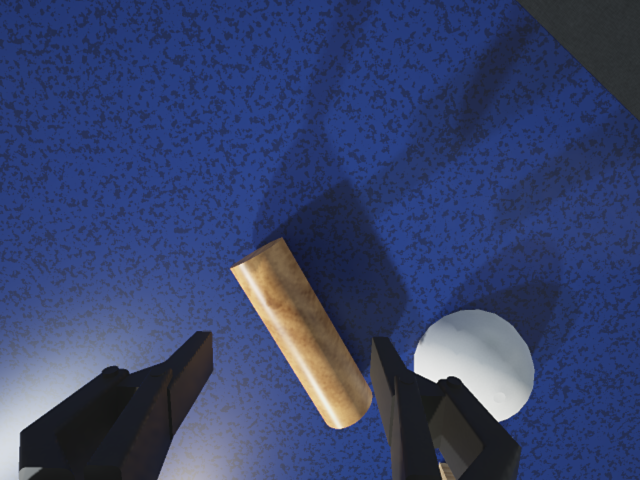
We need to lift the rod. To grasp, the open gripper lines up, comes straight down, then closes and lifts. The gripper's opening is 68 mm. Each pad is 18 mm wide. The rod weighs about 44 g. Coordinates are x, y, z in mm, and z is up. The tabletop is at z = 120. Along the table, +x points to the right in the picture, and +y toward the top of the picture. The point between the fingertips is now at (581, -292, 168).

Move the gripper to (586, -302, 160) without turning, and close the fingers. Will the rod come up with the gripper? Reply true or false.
false

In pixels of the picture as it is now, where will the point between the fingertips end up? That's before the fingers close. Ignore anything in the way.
(305, 363)
